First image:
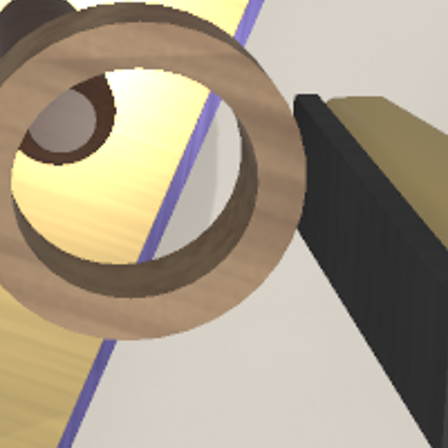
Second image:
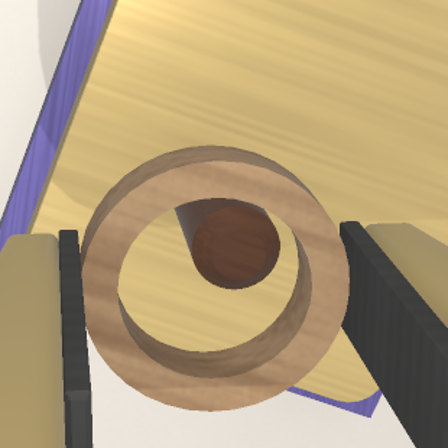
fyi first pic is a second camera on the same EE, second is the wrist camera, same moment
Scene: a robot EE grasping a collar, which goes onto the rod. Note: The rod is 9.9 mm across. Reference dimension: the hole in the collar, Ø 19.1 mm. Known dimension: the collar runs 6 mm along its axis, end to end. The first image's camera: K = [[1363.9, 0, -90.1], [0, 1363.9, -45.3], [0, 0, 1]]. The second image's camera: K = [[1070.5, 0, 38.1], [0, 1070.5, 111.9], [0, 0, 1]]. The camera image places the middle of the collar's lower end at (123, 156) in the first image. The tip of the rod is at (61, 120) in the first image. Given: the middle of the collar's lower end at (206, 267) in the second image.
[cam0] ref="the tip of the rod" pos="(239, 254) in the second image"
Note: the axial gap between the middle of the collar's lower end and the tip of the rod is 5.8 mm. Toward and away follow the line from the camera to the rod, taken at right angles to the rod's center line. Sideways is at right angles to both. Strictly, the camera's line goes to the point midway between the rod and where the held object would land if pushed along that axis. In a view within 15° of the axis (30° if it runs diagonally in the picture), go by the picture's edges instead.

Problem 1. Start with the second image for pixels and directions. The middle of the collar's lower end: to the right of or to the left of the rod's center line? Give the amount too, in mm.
left, 3.7 mm

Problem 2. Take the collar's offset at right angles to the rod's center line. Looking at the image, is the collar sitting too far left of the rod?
Yes

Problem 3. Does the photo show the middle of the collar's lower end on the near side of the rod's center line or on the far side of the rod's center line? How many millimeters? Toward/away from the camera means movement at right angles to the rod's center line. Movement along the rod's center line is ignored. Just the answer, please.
near side, 2.7 mm

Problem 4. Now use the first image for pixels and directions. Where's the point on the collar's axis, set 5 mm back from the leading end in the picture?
(132, 181)

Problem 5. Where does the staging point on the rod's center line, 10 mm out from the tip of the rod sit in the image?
(74, 166)

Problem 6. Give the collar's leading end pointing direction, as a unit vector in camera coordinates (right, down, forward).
[0.01, -0.24, 0.97]

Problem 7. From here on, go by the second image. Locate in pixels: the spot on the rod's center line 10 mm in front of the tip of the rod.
(256, 292)

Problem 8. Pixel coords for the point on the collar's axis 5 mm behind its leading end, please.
(213, 286)

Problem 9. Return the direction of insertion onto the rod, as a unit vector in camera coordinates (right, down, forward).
[0.01, -0.24, 0.97]

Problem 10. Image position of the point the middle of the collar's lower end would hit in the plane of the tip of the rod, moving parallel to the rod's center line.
(198, 247)

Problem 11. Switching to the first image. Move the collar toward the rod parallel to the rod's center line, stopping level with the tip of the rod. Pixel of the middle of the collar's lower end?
(113, 130)

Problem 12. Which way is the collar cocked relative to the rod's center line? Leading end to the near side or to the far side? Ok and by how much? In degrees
0 degrees

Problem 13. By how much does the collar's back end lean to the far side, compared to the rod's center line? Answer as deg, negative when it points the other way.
0
